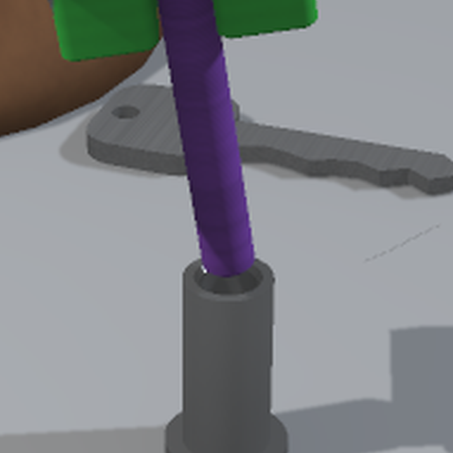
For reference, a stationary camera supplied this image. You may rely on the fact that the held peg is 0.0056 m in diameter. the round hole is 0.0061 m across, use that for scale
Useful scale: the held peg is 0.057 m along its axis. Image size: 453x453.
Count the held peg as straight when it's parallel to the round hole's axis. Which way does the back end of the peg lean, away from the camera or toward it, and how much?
Toward the camera, 7 degrees.

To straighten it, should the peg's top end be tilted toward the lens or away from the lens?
Away from the lens, 7 degrees.

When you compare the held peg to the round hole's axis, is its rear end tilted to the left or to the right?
left

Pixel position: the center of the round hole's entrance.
(228, 277)

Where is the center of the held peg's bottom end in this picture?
(229, 264)

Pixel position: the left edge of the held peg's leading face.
(209, 266)

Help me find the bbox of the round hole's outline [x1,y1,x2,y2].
[199, 262, 257, 292]

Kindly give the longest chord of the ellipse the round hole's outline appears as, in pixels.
57

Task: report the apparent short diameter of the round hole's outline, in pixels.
30

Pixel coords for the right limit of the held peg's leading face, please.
(249, 262)

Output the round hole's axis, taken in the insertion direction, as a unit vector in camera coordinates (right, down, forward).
[0.08, 0.84, 0.54]

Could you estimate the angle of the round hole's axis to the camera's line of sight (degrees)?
58

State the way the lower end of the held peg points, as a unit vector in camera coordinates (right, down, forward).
[0.23, 0.76, 0.61]

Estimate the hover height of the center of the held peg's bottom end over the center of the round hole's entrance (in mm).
1.5

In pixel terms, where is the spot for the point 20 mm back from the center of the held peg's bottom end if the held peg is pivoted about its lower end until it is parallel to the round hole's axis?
(232, 99)

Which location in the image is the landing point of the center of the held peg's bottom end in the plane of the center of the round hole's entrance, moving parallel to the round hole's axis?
(229, 276)
